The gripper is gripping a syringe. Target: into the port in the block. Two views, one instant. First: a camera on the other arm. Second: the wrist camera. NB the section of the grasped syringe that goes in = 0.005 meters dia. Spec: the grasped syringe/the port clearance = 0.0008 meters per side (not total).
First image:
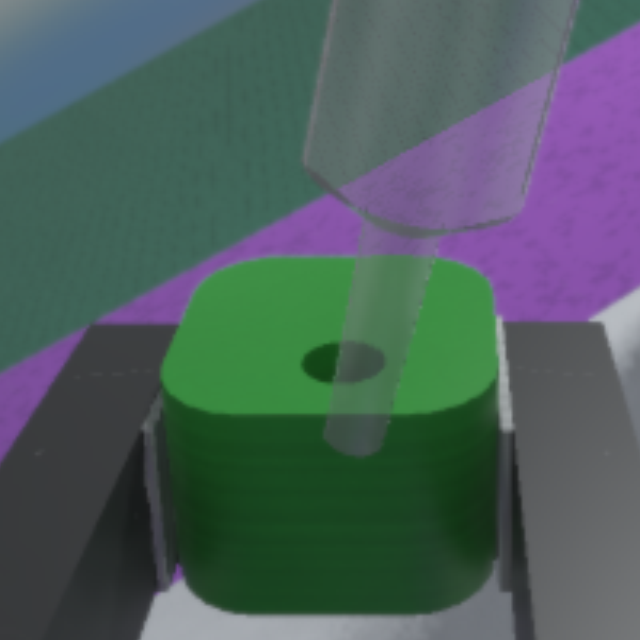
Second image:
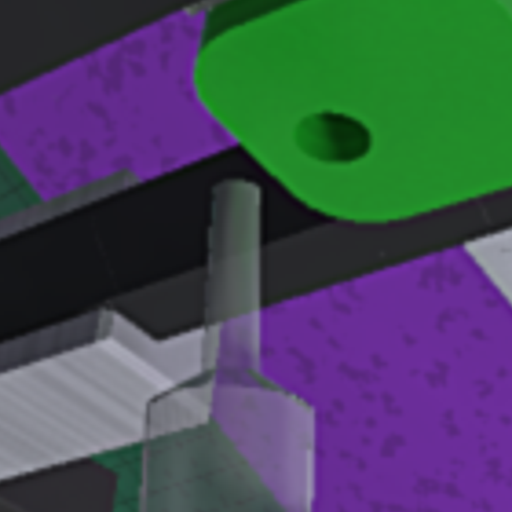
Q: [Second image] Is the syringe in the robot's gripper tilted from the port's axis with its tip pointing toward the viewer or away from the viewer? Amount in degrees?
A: 11° toward
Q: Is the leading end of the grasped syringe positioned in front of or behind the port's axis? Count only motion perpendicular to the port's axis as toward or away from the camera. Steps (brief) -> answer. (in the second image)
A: The second image: tip at x=236, y=190, port at x=332, y=138
The first image: tip at x=353, y=437, port at x=343, y=361
Let g be the gap along the axis, d the offset away from the second image's camera, and s the offset to the right in the second image
s ≈ -7.3 mm
In the second image it looks 5.5 mm out along the axis: 0.78 g + 0.63 d + 0.03 s = 5.5
In the first image it looks -5.2 mm out along the axis: 0.86 g - 0.37 d + 0.35 s = -5.2
Solving: g = 0.5 mm, d = 8.4 mm
Answer: behind
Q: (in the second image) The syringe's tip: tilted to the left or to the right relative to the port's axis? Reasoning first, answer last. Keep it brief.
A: Tip at x=236, y=190
20 mm back along its center line: x=229, y=410
If it were straight, that would be at x=202, y=390
The difference has a component of 29.0 px to the right
At about 12.31 px/mm, that's 29.0 / 12.31 = 2.4 mm
Its back end leans asin(2.4 / 20) = 7° that way, so its tip points to the left
Answer: left
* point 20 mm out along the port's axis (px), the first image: x=333, y=116
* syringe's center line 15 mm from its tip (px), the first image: x=397, y=246
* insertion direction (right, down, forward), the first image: [0.01, 0.93, 0.36]
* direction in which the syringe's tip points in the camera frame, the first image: [-0.21, 0.90, 0.38]
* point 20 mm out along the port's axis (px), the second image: x=305, y=347
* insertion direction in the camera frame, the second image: [0.10, -0.88, 0.47]
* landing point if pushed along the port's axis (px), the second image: x=237, y=185
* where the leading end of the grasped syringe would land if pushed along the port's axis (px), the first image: x=353, y=444
